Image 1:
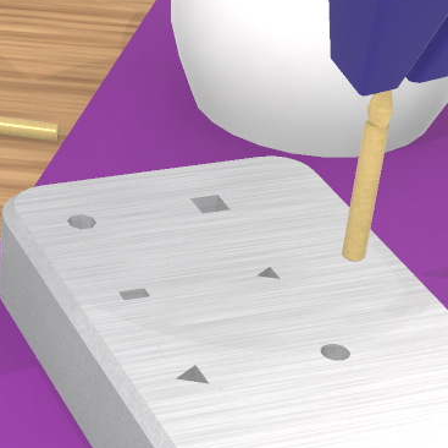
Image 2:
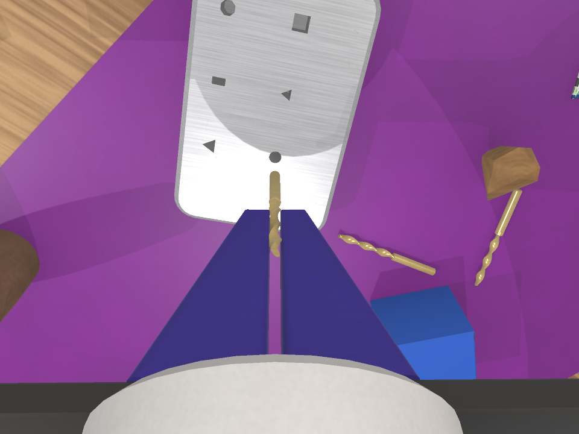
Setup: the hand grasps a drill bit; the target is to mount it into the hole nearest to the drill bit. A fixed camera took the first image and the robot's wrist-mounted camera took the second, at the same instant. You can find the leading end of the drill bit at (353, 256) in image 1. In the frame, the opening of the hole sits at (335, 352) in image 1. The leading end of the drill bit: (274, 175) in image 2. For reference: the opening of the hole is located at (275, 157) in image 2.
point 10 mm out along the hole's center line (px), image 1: (345, 296)
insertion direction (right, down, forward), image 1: [-0.04, 0.83, 0.56]
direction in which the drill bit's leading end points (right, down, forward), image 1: [-0.04, 0.83, 0.55]
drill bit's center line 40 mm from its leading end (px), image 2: (275, 233)
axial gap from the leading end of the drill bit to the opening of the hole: 17.2 mm
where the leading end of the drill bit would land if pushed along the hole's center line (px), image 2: (274, 157)
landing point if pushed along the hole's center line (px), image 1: (335, 353)
